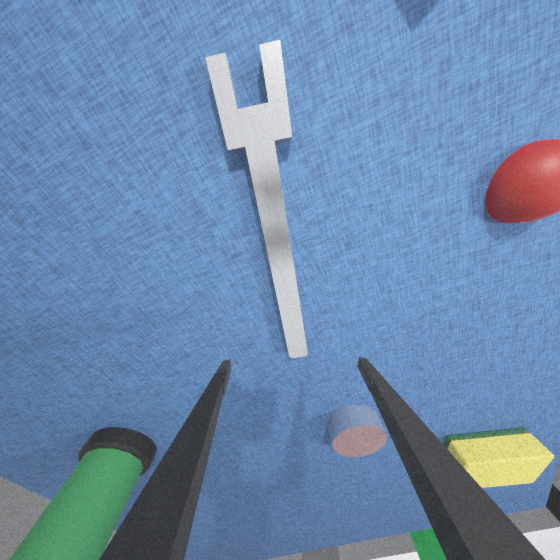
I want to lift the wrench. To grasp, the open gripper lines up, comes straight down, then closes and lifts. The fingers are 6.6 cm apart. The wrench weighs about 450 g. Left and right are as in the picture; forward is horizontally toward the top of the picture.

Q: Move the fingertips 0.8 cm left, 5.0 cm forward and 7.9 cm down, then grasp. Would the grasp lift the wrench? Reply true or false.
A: true
